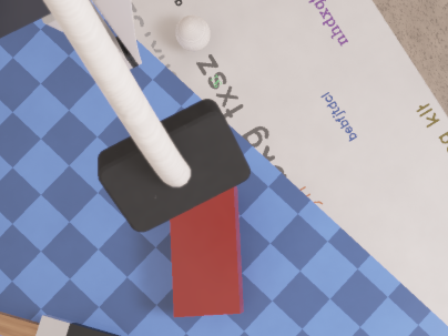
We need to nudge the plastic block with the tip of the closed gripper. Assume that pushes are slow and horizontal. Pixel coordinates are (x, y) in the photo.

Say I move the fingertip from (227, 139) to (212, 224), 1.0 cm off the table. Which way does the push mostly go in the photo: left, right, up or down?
down

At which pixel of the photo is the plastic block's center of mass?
(207, 249)

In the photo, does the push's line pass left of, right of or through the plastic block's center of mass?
Through it

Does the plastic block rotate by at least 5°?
No
